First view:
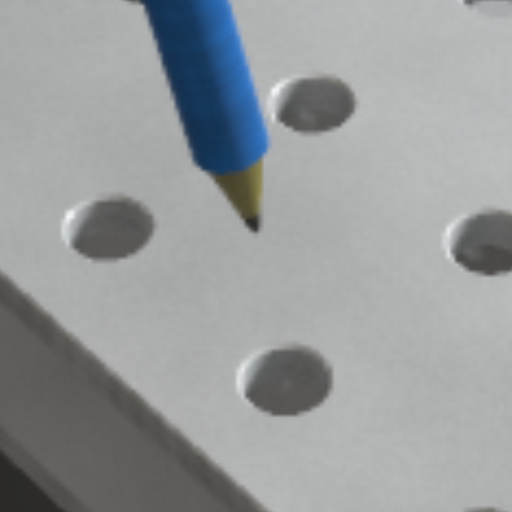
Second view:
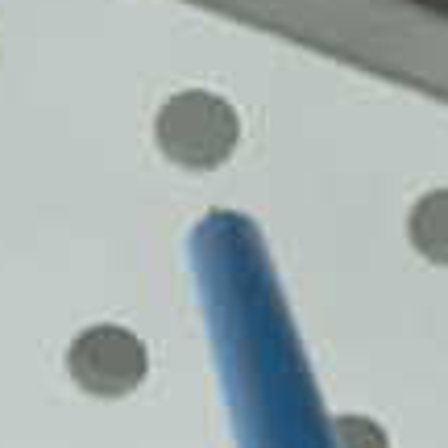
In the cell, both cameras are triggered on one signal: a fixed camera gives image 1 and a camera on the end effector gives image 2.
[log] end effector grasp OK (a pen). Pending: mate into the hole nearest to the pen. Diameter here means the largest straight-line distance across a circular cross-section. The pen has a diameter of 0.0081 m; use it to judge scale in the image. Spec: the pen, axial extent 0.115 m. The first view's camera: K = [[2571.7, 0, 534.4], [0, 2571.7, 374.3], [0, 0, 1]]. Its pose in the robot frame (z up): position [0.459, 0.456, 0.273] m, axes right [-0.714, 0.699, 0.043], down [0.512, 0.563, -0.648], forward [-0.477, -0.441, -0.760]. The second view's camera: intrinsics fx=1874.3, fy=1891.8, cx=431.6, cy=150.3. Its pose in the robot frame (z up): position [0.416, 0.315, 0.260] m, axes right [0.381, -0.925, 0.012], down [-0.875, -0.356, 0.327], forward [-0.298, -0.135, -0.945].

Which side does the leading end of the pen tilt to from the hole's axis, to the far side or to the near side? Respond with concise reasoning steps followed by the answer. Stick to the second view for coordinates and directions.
Leading end at (213, 208)
50 mm back along its center line: (280, 423)
If it were straight, that would be at (152, 434)
The difference has a component of 39.5 px to the near side
At about 11.38 px/mm, that's 39.5 / 11.38 = 3.5 mm
Its rear end leans asin(3.5 / 50) = 4° that way, so its leading end points to the far side
=> Far side

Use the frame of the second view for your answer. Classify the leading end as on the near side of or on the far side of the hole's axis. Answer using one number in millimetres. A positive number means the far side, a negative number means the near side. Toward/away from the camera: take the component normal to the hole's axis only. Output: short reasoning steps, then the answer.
The second view: leading end at (213, 208), hole at (199, 129)
The first view: leading end at (255, 230), hole at (285, 379)
Let g be the gap along the axis, d the offset away from the second view's camera, and s the offset to the right in the second view
s ≈ 4.0 mm
In the second view it looks 7.2 mm out along the axis: 0.33 g + 0.94 d - 0.03 s = 7.2
In the first view it looks 15.8 mm out along the axis: 0.65 g + 0.52 d + 0.56 s = 15.8
Solving: g = 20.3 mm, d = 0.6 mm
=> 0.6

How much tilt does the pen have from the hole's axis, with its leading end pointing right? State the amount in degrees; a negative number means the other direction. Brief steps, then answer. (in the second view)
Leading end at (213, 208)
50 mm back along its center line: (280, 423)
If it were straight, that would be at (152, 434)
The difference has a component of 119.6 px right
At about 12.6 px/mm, that's 119.6 / 12.6 = 9.5 mm
Its rear end leans asin(9.5 / 50) = 11° that way, so its leading end points left
=> -11

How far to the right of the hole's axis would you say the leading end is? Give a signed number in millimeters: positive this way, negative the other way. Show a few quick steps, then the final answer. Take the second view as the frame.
Leading end at (213, 208), hole at (199, 129)
Gap along the axis ≈ 20.5 mm
Pushed straight in, it lands at (231, 144)
Its miss has a component of 35.1 px right
Scale that way ≈ 8.78 px/mm
Offset = 35.1 / 8.78 = 4.0 mm
=> 4.0
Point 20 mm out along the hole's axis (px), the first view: (279, 255)
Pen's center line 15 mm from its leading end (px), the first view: (222, 121)
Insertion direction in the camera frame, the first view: [-0.04, 0.65, 0.76]
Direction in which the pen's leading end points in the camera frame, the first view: [0.15, 0.70, 0.70]
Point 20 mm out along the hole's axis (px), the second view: (178, 191)
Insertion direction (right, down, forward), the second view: [-0.01, -0.33, 0.94]
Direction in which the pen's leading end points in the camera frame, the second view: [-0.21, -0.31, 0.93]
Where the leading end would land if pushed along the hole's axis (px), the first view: (263, 358)

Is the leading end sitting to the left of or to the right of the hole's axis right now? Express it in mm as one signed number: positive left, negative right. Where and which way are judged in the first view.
2.3

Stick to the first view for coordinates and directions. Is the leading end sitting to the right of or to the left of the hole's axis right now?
Left
